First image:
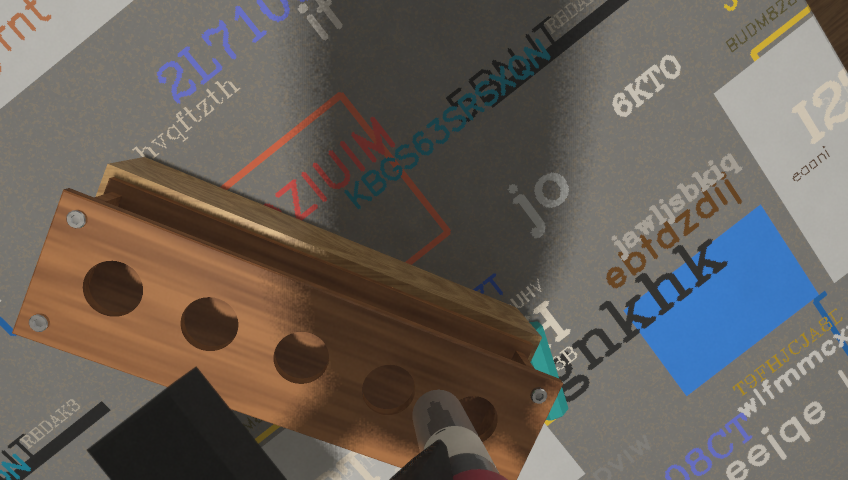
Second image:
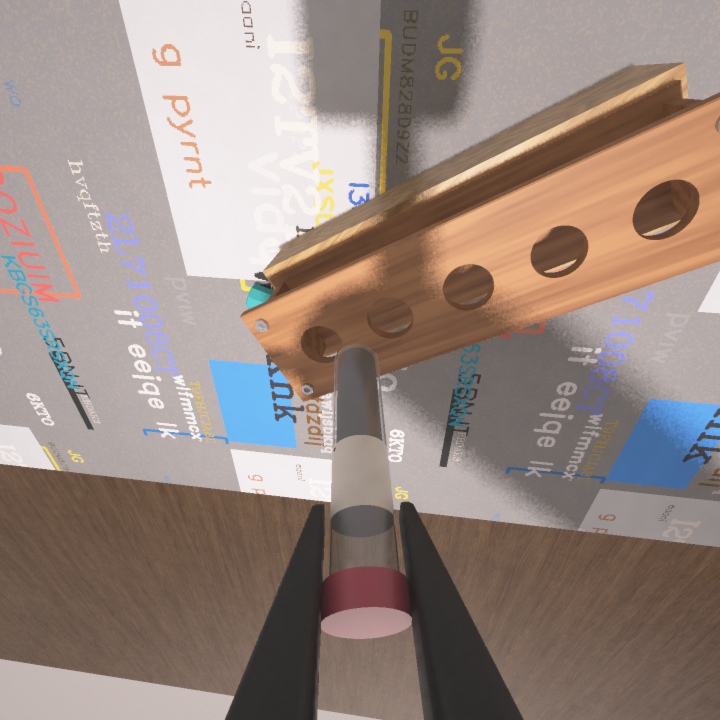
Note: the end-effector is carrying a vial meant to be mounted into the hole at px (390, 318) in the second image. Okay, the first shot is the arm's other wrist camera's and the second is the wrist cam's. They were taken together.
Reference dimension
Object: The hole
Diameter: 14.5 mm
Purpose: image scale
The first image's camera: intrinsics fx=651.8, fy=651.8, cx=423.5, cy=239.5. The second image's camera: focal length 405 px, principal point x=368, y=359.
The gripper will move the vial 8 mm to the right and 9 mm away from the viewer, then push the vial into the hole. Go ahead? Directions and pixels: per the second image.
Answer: Not yet. That move goes the wrong way. Swing the vial's rear end 10.2° to the left and 4.1° toward the viewer, pivoting on its tip. Move the vial 8 mm to the right and 9 mm toward the viewer. Then slide it straight in.
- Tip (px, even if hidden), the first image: x=437, y=414
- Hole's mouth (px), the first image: x=388, y=390
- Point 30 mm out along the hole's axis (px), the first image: x=395, y=444
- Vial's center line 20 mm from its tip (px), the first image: x=446, y=437
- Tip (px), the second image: x=356, y=358
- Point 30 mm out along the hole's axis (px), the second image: x=381, y=376
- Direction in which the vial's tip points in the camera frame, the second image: [-0.05, -0.65, 0.76]
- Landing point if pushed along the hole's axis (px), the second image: x=361, y=338
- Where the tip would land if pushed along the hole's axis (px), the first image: x=432, y=395
